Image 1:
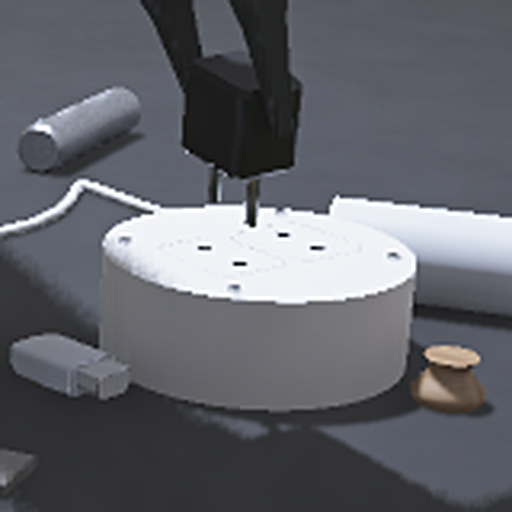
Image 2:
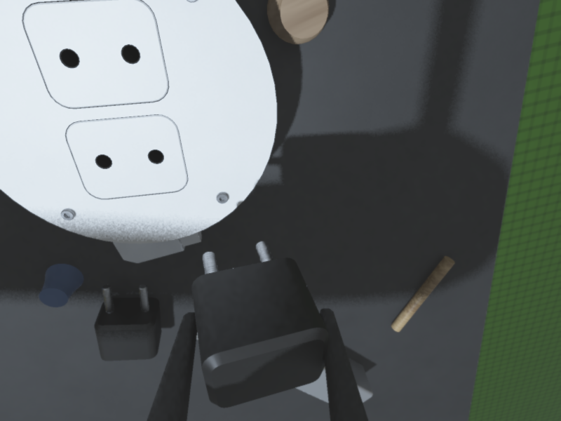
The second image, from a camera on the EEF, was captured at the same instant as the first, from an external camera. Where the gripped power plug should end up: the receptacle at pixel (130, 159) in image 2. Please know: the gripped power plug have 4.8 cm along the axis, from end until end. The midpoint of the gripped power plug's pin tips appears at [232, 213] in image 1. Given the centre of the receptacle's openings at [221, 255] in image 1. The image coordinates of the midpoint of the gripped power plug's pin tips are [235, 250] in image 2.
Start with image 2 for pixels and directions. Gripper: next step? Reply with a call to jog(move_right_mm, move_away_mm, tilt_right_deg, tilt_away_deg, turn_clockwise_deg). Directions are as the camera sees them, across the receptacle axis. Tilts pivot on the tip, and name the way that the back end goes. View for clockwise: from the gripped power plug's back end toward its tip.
jog(-42.3, -13.3, -10, -2, -1)
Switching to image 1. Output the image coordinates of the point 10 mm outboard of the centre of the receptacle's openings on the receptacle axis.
[223, 228]
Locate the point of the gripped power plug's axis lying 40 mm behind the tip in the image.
[242, 94]
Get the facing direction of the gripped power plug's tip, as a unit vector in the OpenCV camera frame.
[-0.06, 0.86, 0.51]
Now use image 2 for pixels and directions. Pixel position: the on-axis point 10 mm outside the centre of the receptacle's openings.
[123, 170]
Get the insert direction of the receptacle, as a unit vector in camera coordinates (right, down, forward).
[-0.14, -0.52, 0.84]
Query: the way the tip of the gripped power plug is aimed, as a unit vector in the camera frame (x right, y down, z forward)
[-0.28, -0.58, 0.77]
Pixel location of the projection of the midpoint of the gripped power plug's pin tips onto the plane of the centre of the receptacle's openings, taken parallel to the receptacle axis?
[233, 209]
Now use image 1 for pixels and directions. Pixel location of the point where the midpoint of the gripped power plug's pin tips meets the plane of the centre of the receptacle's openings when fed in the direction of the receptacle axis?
[226, 297]
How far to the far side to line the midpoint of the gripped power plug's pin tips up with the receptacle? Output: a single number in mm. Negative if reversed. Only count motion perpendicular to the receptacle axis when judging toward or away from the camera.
44
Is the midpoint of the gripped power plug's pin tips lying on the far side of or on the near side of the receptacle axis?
Near side
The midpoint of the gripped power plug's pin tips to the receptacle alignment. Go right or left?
Left
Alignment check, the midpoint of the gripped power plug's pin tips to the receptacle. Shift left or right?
Left
